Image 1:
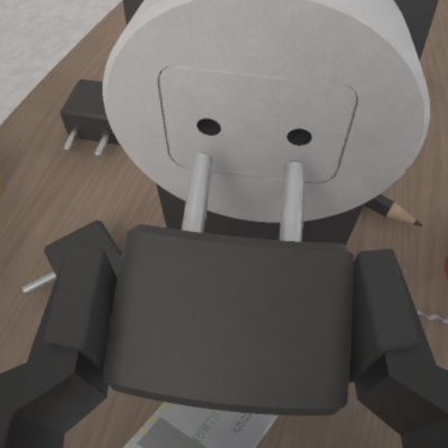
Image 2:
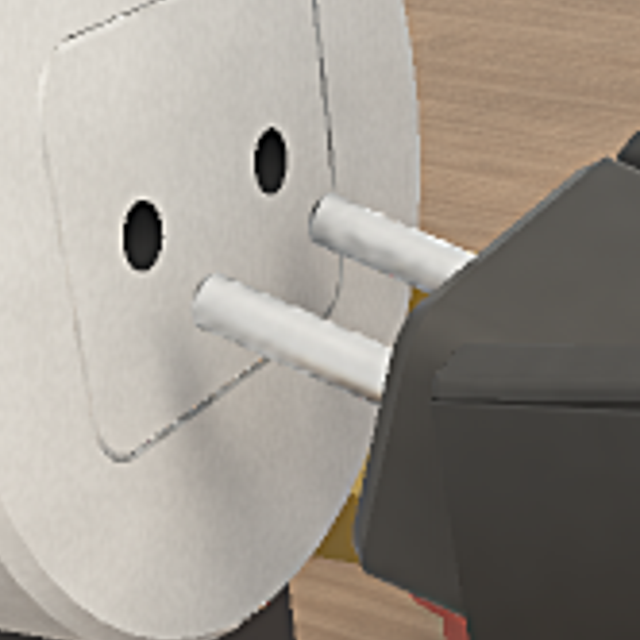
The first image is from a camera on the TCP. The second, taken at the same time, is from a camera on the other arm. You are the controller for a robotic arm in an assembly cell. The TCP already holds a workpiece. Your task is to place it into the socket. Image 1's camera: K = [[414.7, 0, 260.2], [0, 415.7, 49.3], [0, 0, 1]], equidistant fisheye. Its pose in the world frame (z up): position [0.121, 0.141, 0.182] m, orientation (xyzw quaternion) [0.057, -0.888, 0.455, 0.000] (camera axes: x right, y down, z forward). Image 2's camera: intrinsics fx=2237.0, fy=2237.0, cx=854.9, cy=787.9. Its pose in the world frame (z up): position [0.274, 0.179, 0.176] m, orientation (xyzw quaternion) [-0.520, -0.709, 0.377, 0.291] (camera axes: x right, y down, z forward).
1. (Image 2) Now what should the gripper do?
Swing the workpiece's back end 16° toward the top of the picture and 8° nearer to the camera, pivoting on its leading end. Shift the workpiece 4 mm toward the top of the picture and 1 mm nearer to the camera. Then slide it straight in.

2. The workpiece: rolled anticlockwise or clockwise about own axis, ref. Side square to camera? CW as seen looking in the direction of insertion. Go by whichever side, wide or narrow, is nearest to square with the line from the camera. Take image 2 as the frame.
Anticlockwise
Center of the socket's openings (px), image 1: (253, 132)
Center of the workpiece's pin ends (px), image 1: (249, 159)
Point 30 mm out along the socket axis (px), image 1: (232, 264)
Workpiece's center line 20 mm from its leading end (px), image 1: (239, 255)
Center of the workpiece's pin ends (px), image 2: (262, 254)
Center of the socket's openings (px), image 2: (209, 197)
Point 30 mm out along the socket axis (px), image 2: (567, 243)
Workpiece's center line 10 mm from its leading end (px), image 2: (378, 305)
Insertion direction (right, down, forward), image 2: [-0.96, -0.18, 0.23]
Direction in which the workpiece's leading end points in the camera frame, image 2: [-0.91, -0.40, 0.03]
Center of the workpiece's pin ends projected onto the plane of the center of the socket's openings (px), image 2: (214, 248)
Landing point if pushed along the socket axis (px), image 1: (251, 144)
